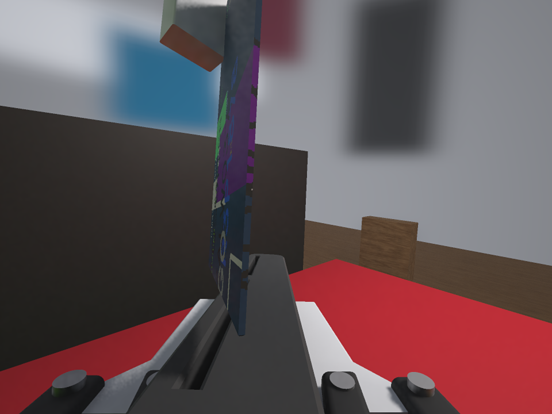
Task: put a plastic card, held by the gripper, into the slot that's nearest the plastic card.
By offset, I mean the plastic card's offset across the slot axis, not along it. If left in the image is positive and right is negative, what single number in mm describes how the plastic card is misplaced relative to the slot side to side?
+2.9 mm
